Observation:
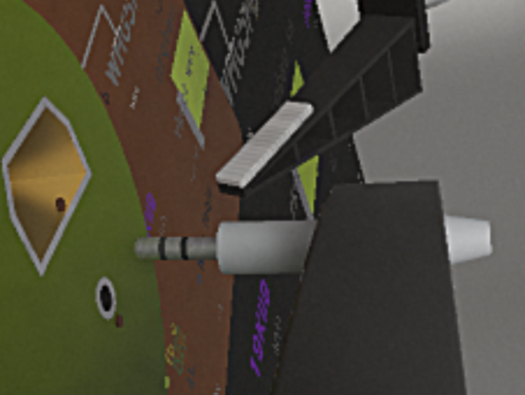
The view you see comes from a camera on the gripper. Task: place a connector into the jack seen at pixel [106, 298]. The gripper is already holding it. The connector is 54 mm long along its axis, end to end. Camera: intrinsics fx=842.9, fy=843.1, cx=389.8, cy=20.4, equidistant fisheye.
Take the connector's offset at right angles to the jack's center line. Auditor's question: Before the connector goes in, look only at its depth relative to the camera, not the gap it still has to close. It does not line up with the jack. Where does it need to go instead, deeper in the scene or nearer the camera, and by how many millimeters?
Nearer the camera, 9.2 mm
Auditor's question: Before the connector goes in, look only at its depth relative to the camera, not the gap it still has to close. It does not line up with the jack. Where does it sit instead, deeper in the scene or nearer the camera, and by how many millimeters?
Deeper in the scene, 9.2 mm
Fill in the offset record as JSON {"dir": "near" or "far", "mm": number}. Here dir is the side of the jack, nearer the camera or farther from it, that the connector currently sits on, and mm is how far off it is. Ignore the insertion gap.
{"dir": "far", "mm": 9.2}
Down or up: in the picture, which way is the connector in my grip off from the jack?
up
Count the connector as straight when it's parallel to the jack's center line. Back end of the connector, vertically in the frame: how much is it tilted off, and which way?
5°, down
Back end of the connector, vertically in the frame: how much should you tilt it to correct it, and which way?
5°, up
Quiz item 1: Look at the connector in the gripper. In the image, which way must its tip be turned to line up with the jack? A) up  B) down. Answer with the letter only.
B
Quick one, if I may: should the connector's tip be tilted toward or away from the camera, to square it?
Away
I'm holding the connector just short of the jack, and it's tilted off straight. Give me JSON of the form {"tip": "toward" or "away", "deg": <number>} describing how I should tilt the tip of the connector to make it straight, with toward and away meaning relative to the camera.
{"tip": "away", "deg": 4}
